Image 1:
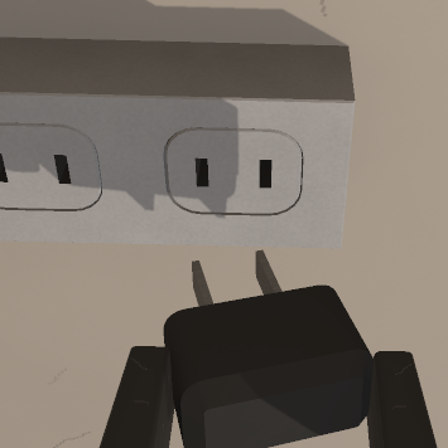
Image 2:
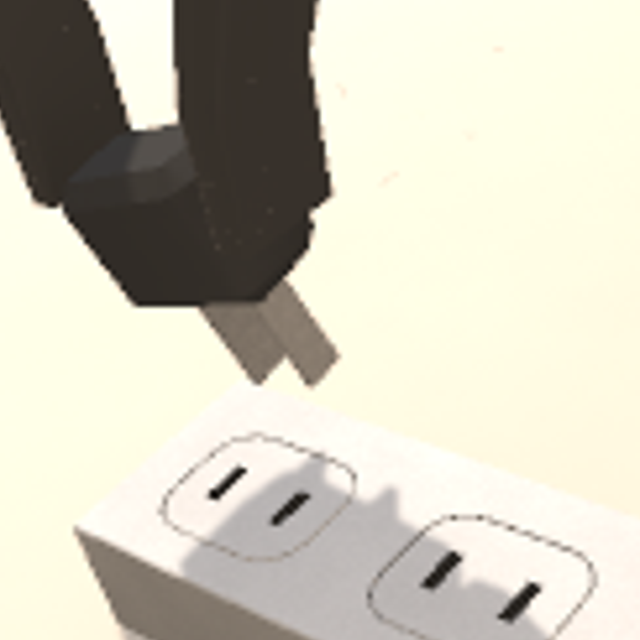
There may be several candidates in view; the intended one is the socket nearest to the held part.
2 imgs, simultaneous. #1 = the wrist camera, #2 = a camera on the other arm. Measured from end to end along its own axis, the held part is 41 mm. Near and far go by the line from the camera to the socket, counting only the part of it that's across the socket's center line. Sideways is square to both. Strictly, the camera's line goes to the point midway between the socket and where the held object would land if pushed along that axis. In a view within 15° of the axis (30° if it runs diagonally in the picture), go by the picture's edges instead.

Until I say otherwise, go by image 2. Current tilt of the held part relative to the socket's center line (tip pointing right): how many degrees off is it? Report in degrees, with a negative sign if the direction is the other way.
17.1
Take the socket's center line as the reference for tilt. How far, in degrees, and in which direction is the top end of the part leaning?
17.1° to the left
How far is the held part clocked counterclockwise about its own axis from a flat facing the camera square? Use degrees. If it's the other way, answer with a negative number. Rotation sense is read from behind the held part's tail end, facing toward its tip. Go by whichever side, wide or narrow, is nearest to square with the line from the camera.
28.5
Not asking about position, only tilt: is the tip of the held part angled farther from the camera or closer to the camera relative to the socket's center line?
Closer
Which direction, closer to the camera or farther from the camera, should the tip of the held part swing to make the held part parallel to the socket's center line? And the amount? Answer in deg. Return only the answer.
Farther, 8.0°
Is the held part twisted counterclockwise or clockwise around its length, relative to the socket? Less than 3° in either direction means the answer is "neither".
neither
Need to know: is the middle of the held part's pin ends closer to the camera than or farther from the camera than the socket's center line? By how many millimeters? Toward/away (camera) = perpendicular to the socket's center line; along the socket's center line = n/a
Farther, 7.4 mm
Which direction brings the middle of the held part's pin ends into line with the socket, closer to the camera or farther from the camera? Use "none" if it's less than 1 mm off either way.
Closer
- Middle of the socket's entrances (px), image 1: (233, 173)
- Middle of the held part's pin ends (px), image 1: (227, 267)
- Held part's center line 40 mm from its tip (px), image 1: (284, 415)
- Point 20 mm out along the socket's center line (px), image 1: (227, 242)
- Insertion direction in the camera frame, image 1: [0.00, -0.59, 0.81]
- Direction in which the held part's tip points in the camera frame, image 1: [-0.28, -0.44, 0.85]
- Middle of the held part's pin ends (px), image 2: (297, 371)
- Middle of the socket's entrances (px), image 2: (257, 495)
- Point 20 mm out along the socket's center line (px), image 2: (220, 387)
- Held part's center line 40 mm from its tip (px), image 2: (140, 153)
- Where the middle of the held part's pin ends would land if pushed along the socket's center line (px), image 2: (318, 442)
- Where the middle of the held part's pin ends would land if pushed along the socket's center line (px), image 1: (231, 222)
